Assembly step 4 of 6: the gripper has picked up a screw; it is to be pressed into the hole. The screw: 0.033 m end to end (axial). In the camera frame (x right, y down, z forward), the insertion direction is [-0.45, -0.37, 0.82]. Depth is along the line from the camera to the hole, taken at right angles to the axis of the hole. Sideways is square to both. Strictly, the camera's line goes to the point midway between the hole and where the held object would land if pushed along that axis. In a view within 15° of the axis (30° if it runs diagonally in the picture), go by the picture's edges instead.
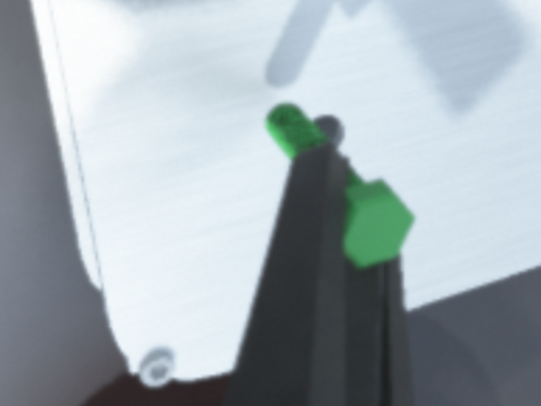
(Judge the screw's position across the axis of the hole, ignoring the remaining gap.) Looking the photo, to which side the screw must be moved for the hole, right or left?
Right

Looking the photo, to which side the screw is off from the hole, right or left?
Left

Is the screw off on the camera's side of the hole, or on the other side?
the camera's side

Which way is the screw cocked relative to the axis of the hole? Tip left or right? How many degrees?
0 degrees

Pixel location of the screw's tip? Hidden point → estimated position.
(283, 119)

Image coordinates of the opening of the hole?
(323, 135)

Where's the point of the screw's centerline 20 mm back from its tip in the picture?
(336, 182)

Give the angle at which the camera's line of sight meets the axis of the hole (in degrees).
34

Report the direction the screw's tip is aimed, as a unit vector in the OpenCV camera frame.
[-0.45, -0.37, 0.82]

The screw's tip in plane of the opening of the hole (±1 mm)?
No

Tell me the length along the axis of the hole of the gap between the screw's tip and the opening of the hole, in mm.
6.6

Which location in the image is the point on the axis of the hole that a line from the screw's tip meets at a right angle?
(339, 154)

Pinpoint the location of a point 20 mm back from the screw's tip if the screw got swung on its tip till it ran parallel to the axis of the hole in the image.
(336, 182)

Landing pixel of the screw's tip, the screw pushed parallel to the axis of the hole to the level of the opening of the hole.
(267, 101)
